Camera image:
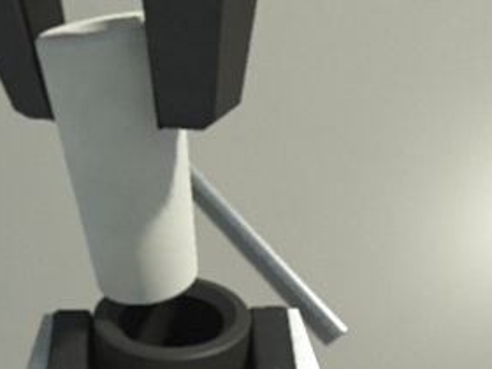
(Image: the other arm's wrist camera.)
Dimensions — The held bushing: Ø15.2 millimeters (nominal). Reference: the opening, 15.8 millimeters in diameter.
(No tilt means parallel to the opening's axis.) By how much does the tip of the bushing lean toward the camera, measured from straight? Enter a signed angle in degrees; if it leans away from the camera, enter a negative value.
-7°

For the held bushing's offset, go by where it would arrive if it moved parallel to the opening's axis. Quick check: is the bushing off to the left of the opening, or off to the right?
It's off to the left.

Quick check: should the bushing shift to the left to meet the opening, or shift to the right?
It should shift to the right.

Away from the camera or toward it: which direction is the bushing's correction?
Toward the camera.

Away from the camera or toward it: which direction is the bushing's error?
Away from the camera.

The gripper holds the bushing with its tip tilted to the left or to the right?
The tip is tilted to the right.
